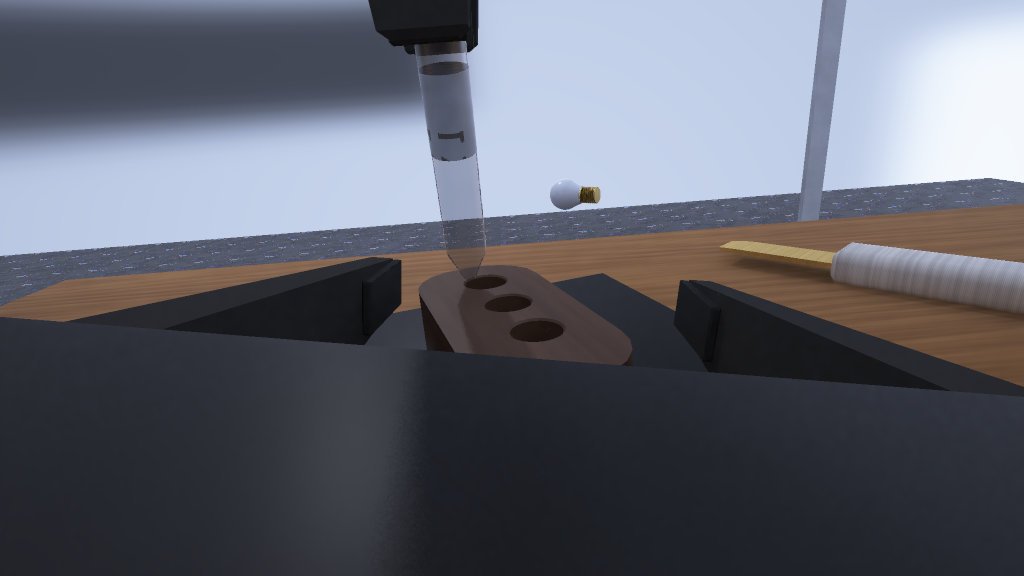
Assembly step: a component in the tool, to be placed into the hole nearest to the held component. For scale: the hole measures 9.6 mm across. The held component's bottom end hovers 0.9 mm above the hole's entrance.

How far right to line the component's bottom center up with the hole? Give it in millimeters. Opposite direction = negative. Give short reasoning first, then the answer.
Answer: Bottom at (470, 279), hole at (485, 281)
Gap along the axis ≈ 0.9 mm
Pushed straight in, it lands at (470, 282)
Its miss has a component of 14.9 px left
Scale that way ≈ 4.31 px/mm
Offset = 14.9 / 4.31 = 3.5 mm
Answer: +3.5
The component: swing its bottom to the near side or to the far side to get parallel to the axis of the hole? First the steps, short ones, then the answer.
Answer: If it were straight, the component would be seen about 72° from end-on
It's seen about 54° from end-on
Its back end leans 72 - 54 = 18° to the near side, so its bottom points to the far side
Answer: Near side
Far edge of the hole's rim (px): (484, 275)
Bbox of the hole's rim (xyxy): [465, 275, 506, 288]
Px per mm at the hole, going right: 4.3
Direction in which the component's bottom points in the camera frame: [0.05, 0.79, 0.61]
